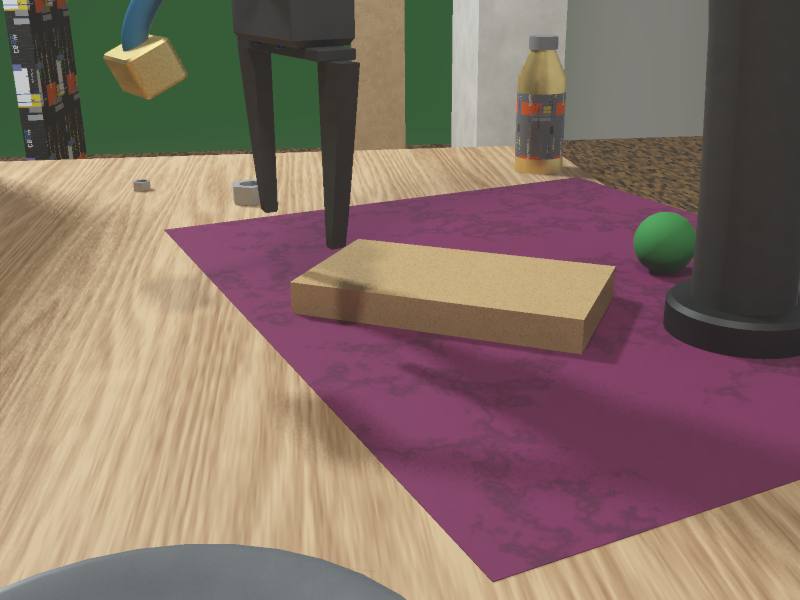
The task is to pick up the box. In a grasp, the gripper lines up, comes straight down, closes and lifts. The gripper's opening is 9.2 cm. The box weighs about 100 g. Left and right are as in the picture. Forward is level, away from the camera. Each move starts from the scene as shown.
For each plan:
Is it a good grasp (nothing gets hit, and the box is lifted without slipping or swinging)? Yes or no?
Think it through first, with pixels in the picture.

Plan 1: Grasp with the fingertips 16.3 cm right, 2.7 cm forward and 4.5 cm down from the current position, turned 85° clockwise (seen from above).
Open fingertips: (501, 295) and (602, 268)
Their height above the table: 1.1 cm
Way in: a finger hits the box at (500, 284).
Answer: No

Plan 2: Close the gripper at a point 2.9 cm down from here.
Open fingertips: (274, 254) and (335, 294)
Their height above the table: 2.7 cm
Way in: clear.
Between the pads: nothing. They close 0.6 cm short of it.
Answer: No
